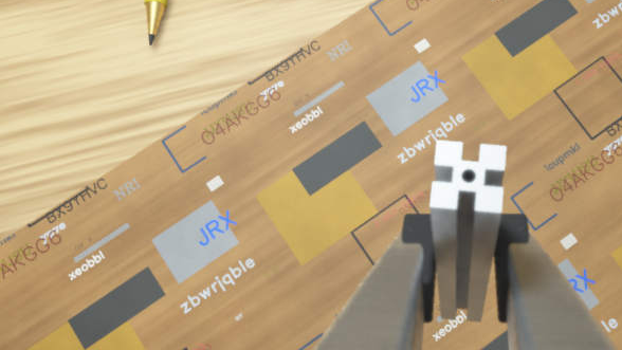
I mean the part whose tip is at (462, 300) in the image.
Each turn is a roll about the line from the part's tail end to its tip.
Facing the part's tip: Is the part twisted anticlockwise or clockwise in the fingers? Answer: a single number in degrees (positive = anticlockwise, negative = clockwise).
5
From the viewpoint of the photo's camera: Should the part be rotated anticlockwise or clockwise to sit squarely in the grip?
Anticlockwise
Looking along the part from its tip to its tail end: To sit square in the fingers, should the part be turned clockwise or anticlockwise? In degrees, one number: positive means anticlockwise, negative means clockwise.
-5
